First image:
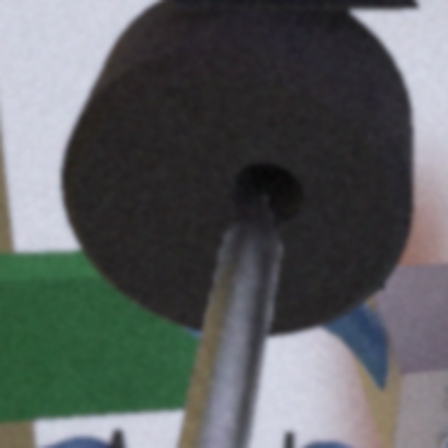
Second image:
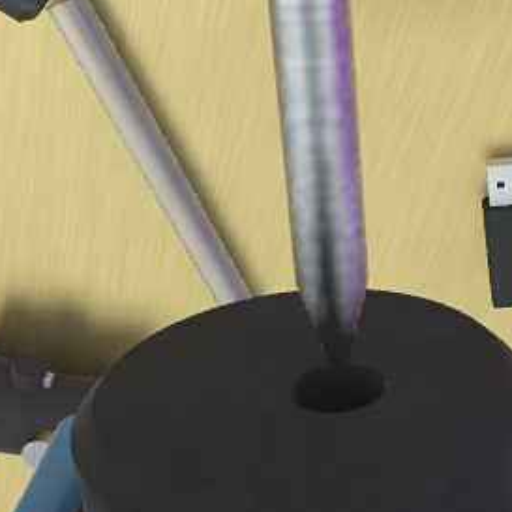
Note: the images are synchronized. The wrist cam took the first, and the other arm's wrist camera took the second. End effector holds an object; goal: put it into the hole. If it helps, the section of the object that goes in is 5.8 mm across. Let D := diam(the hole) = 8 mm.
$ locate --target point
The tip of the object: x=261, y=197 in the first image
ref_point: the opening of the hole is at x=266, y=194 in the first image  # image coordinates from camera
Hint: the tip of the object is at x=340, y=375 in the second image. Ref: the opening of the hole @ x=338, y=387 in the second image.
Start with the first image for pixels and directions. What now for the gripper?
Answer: It's lined up and straight, so guide it straight in.
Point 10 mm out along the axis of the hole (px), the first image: x=256, y=250
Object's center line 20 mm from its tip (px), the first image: x=237, y=320
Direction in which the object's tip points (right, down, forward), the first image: [0.01, -0.59, 0.81]
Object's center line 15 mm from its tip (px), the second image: x=326, y=202
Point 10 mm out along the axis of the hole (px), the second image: x=329, y=275
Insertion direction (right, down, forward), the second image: [0.02, 0.93, 0.36]
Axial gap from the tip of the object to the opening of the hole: 1 mm
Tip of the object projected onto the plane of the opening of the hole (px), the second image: x=340, y=384
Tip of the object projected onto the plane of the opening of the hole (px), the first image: x=262, y=193
